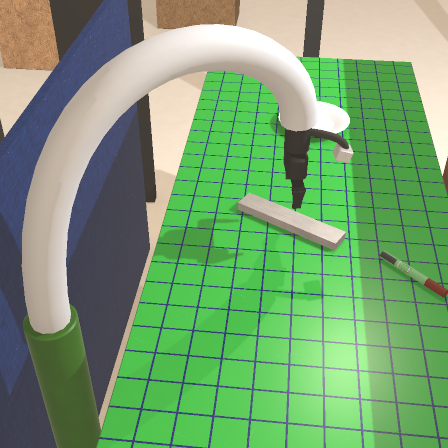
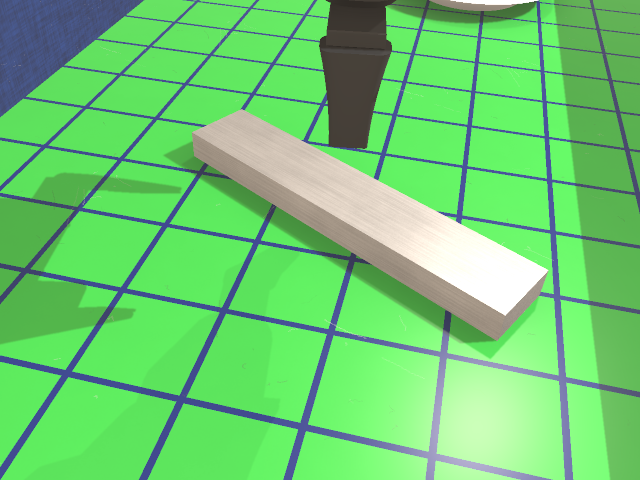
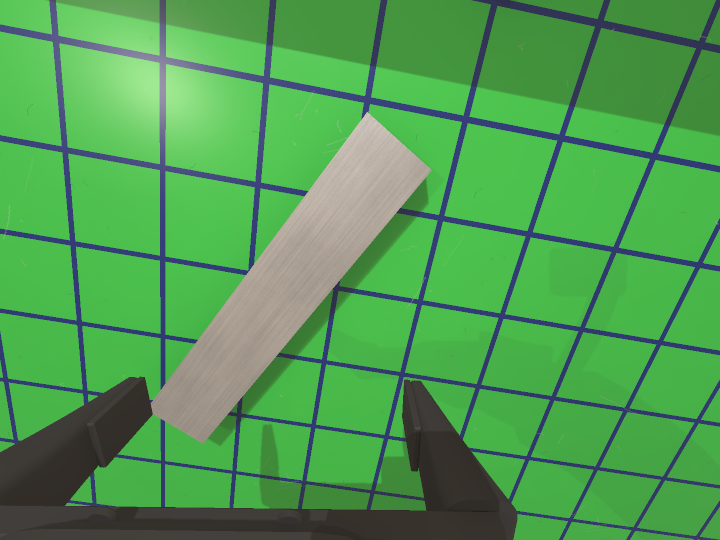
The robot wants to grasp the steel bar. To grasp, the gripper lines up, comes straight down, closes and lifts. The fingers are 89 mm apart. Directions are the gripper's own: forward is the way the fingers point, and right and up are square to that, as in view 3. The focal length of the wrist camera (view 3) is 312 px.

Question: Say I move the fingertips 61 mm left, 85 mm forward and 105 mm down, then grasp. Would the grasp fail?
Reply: Yes.

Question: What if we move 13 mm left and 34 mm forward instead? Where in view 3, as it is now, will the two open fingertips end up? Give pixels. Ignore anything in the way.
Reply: (169, 344) and (363, 347)

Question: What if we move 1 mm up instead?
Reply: (149, 392) and (403, 395)
